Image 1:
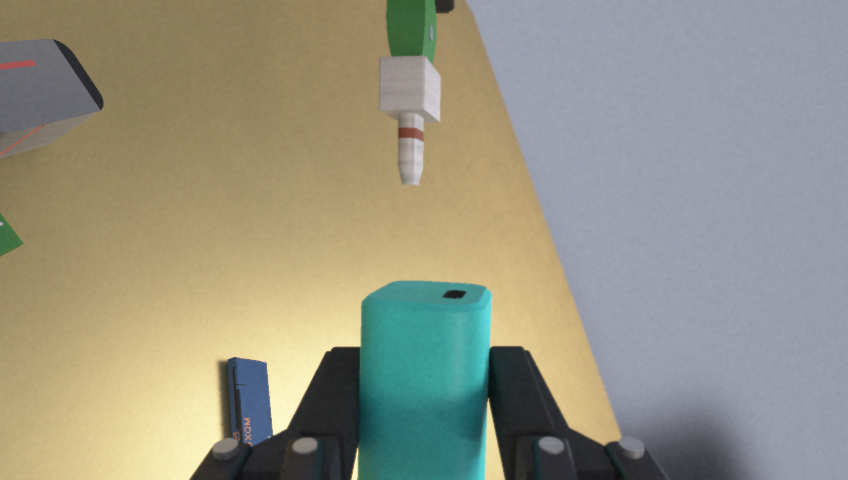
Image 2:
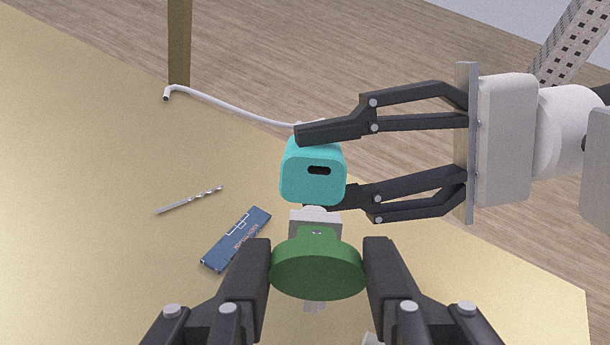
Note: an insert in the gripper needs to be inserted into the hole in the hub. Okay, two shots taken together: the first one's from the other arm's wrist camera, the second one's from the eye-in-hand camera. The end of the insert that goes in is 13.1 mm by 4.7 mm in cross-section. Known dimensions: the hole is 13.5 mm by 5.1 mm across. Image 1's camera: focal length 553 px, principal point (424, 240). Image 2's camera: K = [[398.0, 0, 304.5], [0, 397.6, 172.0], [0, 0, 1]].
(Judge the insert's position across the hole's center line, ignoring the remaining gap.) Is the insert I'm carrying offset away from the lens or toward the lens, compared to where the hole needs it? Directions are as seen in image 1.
It's offset away from the lens.
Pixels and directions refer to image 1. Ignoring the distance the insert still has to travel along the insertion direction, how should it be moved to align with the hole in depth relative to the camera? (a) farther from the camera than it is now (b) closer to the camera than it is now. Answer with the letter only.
b
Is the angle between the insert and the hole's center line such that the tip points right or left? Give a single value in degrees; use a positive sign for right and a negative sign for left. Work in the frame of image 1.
+1
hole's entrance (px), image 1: (454, 294)
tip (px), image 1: (410, 184)
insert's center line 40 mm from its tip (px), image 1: (412, 22)
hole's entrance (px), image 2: (319, 170)
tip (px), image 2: (313, 208)
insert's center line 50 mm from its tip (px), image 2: (316, 256)
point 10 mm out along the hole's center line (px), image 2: (319, 175)
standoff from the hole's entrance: 27 mm
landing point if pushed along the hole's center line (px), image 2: (313, 190)
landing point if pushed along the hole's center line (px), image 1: (407, 289)
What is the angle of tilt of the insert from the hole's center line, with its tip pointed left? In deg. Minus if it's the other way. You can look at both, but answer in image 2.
+1
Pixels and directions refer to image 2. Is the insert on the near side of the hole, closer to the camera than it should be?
No
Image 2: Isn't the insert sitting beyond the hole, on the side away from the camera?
Yes
